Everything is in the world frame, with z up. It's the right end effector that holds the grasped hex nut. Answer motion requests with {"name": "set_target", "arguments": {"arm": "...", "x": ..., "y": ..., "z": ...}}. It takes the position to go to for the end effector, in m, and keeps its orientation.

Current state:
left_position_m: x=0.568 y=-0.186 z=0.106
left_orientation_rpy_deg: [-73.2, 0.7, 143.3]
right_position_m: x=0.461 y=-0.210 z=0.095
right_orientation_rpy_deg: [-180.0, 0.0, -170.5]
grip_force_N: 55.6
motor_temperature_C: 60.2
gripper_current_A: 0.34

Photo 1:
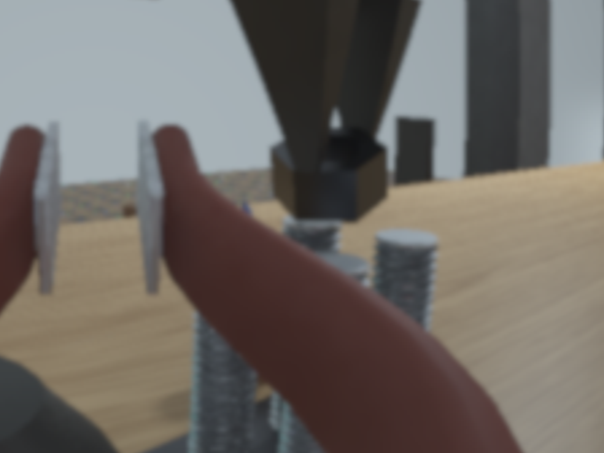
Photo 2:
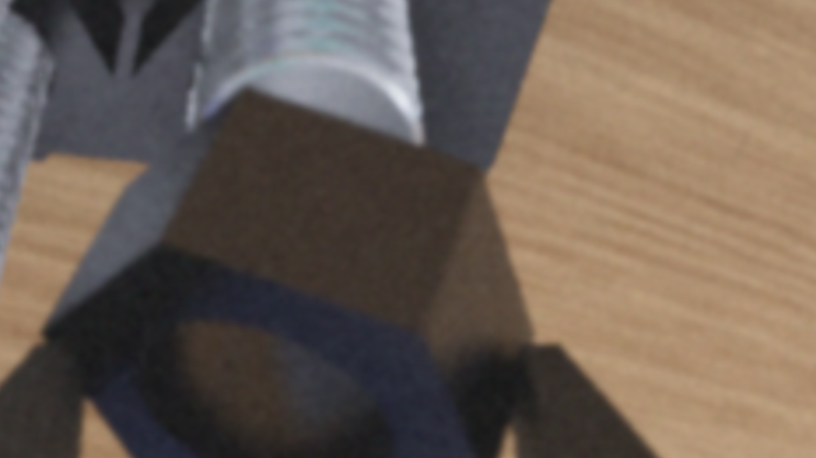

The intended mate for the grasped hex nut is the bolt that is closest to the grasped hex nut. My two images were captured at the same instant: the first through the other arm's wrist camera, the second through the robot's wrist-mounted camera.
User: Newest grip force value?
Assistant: 55.6 N

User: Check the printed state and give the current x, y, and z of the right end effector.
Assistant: x=0.461 y=-0.210 z=0.095

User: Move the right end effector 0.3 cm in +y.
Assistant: {"name": "set_target", "arguments": {"arm": "right", "x": 0.461, "y": -0.207, "z": 0.095}}

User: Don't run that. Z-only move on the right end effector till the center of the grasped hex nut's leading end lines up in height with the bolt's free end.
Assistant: {"name": "set_target", "arguments": {"arm": "right", "x": 0.461, "y": -0.210, "z": 0.088}}
